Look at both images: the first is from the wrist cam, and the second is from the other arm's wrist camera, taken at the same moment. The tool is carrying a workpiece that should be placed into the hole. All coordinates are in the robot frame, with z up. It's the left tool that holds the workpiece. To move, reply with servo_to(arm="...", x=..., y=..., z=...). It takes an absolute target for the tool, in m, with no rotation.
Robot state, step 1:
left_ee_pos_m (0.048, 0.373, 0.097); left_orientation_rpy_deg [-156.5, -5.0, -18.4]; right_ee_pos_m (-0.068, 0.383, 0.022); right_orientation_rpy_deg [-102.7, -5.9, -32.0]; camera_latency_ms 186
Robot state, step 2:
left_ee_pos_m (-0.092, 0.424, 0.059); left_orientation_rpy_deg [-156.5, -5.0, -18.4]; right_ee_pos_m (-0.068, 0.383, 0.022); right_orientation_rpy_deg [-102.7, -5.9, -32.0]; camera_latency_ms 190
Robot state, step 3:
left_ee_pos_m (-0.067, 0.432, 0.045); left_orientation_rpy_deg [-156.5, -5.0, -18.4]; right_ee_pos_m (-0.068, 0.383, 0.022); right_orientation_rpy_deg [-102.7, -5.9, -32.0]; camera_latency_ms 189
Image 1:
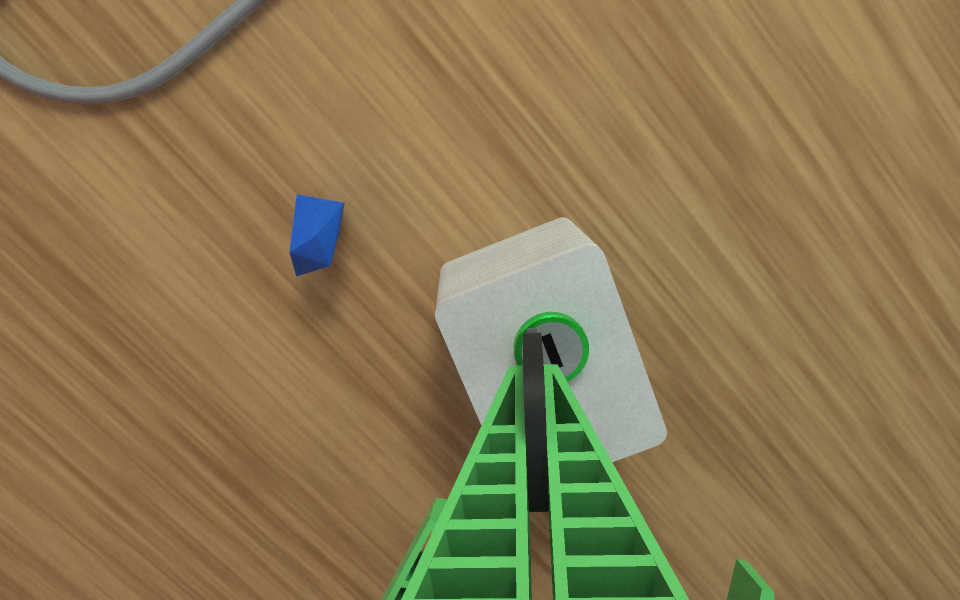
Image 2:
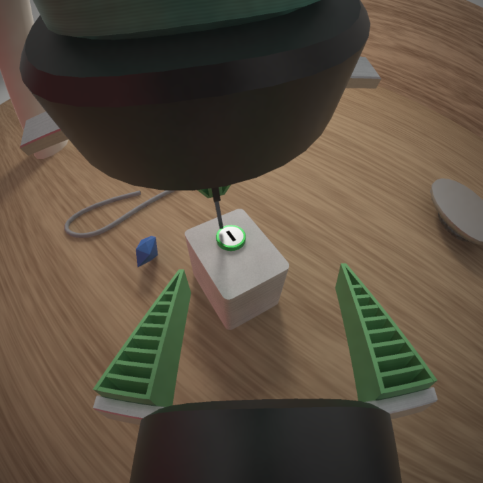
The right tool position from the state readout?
(-0.068, 0.383, 0.022)
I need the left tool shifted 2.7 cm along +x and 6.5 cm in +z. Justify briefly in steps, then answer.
Now at (-0.067, 0.432, 0.045)
Move by (0.027, 0.000, 0.065)
x: -0.067 + 0.027 = -0.040
y: 0.432 + 0.000 = 0.432
z: 0.045 + 0.065 = 0.110
=> servo_to(arm="left", x=-0.040, y=0.432, z=0.110)
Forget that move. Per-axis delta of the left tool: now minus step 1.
(-0.115, 0.059, -0.052)
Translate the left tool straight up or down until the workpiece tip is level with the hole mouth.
servo_to(arm="left", x=-0.067, y=0.432, z=0.042)
